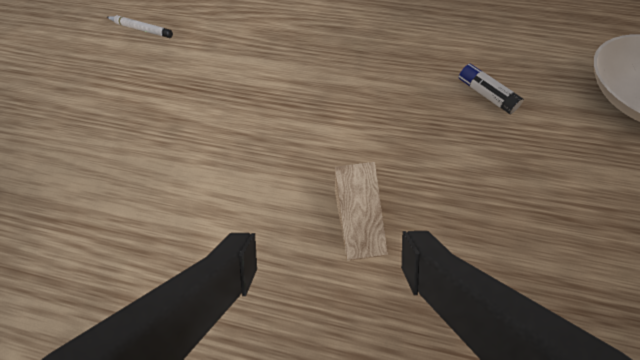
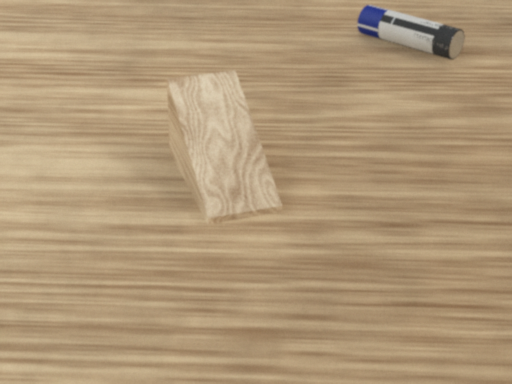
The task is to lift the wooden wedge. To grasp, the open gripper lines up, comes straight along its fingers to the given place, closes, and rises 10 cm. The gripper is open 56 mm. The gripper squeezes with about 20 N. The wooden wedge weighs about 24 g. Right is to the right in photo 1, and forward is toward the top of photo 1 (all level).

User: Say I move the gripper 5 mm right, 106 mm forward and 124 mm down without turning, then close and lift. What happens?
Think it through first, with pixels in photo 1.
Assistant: Open fingertips: [300, 187] and [366, 186]
Their height above the table: 10 mm
Way in: a finger hits the wooden wedge at [370, 202].
Answer: A finger hits the wooden wedge on the way in.

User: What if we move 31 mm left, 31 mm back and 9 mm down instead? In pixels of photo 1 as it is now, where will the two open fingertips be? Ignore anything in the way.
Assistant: [168, 341] and [322, 340]

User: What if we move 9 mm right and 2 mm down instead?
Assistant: [279, 253] and [423, 252]

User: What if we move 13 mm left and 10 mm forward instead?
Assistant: [227, 228] and [366, 227]

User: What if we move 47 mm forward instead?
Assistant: [267, 154] and [389, 152]

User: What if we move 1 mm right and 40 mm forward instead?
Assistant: [267, 166] and [392, 164]

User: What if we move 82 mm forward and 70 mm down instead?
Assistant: [286, 175] and [369, 174]

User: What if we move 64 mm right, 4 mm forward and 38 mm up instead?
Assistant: [447, 188] and [636, 185]

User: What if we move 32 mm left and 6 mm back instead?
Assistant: [170, 267] and [317, 266]
